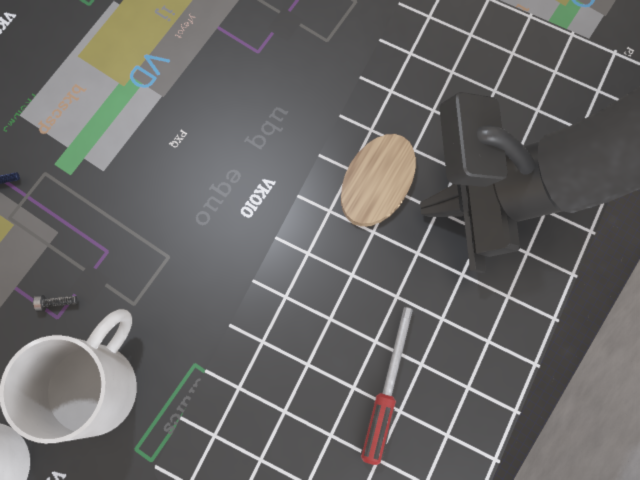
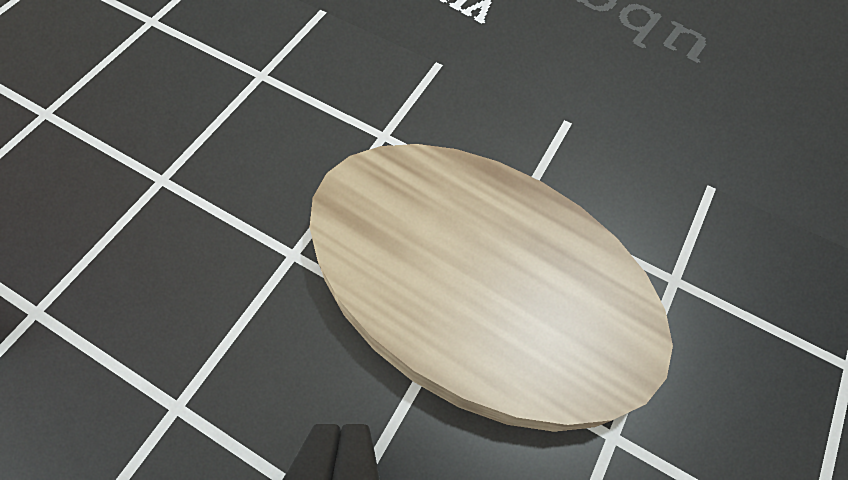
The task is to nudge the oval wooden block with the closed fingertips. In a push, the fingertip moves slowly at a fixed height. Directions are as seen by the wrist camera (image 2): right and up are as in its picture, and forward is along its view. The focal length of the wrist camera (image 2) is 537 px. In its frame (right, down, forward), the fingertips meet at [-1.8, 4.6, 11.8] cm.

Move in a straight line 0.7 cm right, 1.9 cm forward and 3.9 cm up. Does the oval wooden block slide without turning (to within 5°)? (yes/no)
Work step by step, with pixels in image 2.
The push goes from [342, 451] to [381, 270].
In image 2, it goes mostly up.
The center of mass is at [479, 276].
The push's line passes left of the center of mass.
Pushing up, left of the center of mass, turns it clockwise.
Answer: no

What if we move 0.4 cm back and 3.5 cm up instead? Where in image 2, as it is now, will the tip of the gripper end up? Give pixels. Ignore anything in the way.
[339, 292]
